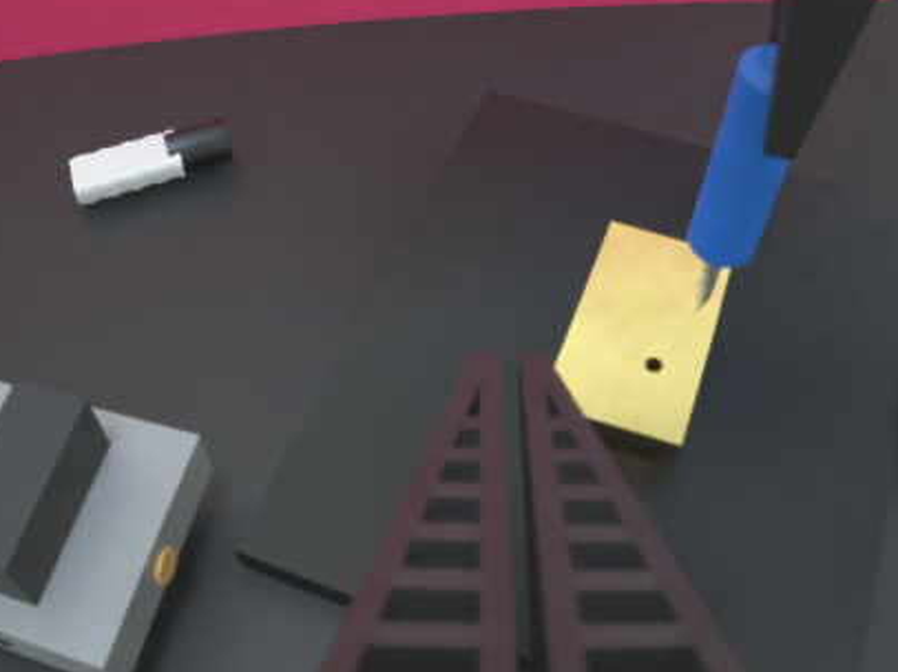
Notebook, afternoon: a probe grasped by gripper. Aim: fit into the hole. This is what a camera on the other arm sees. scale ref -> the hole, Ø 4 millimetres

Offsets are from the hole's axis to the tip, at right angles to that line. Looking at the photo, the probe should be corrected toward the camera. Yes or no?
No

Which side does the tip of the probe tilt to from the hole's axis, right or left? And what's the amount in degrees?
2.5 deg left

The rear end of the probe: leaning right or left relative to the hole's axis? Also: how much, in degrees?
2.5 deg right
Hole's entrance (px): (653, 364)
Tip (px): (696, 310)
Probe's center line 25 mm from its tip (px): (727, 222)
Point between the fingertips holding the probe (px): (778, 115)
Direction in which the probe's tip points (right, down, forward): [-0.06, 0.63, 0.77]
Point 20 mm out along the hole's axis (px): (669, 306)
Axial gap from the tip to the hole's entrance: 0.0228 m
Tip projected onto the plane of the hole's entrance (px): (676, 377)
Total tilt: 2.6 deg
